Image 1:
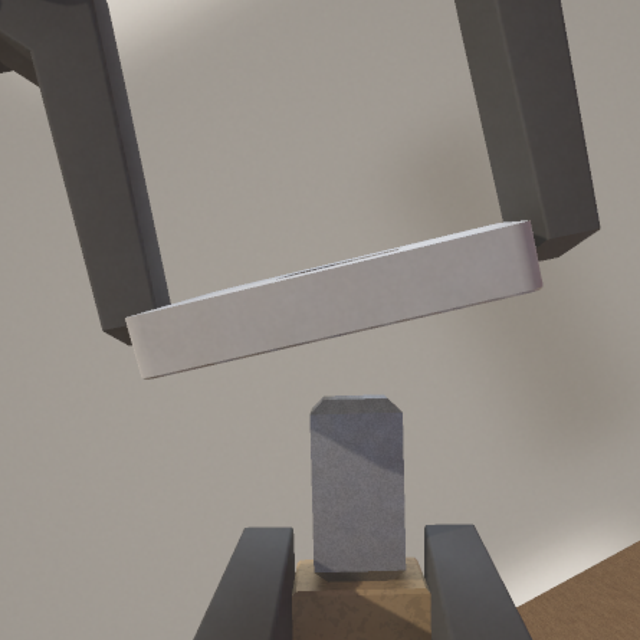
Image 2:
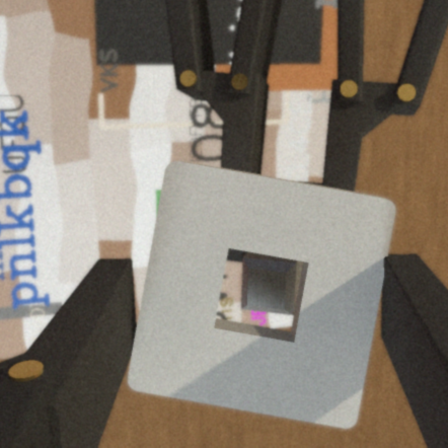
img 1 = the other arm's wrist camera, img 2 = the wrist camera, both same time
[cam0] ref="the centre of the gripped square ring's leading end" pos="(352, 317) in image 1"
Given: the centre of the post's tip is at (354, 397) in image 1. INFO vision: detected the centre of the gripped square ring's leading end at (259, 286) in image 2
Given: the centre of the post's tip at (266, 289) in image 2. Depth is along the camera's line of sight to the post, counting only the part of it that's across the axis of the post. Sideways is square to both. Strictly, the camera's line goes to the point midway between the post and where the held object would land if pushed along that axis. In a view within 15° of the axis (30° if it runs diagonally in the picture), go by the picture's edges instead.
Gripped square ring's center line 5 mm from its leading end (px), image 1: (345, 283)
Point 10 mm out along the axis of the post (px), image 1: (353, 330)
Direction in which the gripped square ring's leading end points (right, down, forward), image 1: [0.23, 0.96, 0.16]
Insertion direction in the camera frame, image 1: [0.03, 1.00, 0.06]
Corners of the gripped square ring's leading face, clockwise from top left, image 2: (170, 158), (388, 197), (348, 414), (131, 375)
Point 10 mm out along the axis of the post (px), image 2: (259, 302)
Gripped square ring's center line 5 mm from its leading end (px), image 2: (260, 292)
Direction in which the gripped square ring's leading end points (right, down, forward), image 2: [0.00, -0.02, 1.00]
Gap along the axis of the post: 11.9 mm
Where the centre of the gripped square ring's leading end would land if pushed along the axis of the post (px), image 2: (267, 271)
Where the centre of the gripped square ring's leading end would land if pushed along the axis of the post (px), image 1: (354, 398)
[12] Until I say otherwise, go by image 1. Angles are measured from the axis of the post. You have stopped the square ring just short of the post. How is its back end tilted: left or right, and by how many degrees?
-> Left, 12°
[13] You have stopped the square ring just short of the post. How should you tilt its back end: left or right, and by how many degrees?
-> Right, 12°
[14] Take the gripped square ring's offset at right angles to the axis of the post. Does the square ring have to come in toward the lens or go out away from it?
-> out
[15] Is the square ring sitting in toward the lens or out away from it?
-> in
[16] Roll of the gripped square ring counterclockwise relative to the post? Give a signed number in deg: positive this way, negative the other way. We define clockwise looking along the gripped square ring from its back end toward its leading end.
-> -7
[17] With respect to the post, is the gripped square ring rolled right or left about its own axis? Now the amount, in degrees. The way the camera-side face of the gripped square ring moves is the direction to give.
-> Left, 7°
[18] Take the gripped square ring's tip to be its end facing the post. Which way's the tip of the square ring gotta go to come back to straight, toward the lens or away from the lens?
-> Toward
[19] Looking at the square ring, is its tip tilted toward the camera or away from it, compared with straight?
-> away
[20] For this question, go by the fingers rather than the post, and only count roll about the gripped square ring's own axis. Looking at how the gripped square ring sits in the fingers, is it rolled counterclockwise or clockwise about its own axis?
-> Clockwise
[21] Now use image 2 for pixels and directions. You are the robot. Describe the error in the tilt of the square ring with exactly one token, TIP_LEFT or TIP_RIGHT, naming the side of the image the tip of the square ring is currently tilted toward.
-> TIP_LEFT
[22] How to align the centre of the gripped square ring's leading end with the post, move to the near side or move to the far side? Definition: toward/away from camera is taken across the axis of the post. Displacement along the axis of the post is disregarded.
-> Far side
